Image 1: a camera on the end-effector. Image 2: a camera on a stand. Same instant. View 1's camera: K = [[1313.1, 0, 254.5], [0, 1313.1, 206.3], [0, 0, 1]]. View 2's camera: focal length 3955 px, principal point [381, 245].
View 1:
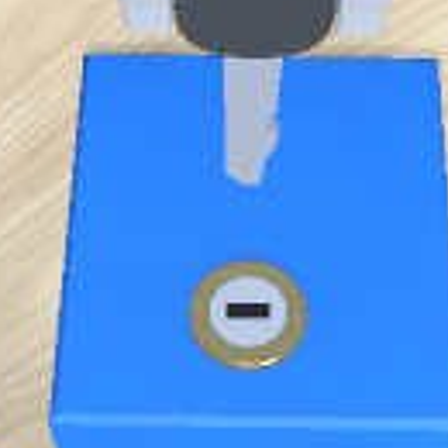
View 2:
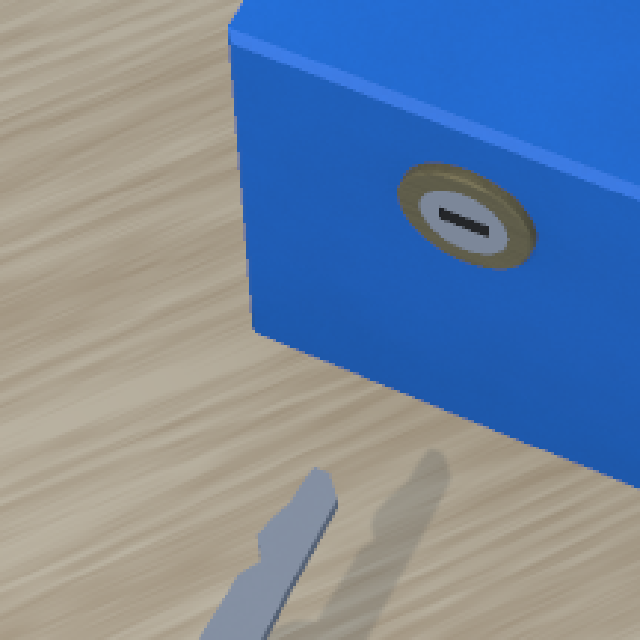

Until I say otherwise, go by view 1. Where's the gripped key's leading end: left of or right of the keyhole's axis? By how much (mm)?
0 mm

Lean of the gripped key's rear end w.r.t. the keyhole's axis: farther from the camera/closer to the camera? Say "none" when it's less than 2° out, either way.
none

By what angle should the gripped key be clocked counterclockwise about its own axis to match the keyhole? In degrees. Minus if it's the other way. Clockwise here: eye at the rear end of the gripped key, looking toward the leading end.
0.0

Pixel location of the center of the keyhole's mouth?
[248, 311]

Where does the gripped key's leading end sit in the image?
[252, 177]

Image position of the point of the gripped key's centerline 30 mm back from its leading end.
[253, 49]

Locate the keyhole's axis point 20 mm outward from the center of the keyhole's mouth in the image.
[249, 255]

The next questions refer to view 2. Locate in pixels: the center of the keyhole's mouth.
[463, 222]

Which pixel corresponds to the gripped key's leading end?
[322, 474]

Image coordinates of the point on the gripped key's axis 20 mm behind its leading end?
[254, 598]

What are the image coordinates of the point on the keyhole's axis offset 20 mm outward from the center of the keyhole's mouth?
[400, 335]

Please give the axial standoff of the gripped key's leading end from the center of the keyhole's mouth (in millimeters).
44 mm

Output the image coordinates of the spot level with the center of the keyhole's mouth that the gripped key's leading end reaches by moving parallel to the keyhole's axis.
[462, 221]

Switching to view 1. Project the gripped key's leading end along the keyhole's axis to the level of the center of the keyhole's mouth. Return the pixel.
[248, 311]

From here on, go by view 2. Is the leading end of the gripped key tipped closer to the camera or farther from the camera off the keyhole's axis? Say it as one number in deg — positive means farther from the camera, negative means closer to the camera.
0.0
